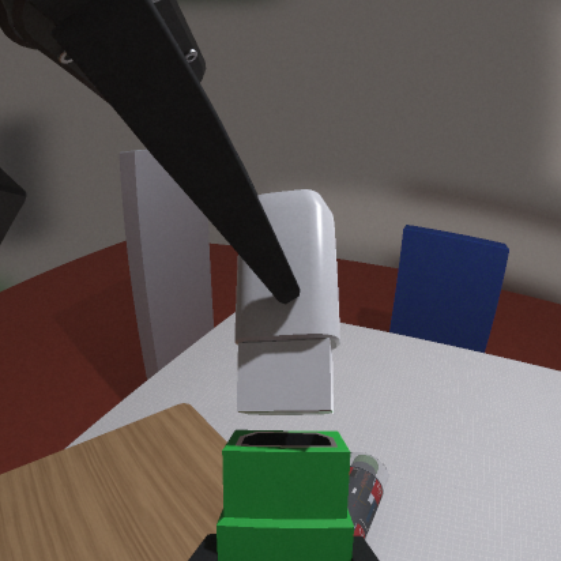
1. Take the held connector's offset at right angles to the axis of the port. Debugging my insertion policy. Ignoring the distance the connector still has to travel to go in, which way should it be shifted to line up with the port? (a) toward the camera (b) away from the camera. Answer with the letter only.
b
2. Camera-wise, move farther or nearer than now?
Farther
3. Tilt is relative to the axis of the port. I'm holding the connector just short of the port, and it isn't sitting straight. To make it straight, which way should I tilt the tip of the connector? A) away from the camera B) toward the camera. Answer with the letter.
A
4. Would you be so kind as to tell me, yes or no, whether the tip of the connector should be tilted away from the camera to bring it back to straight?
Yes
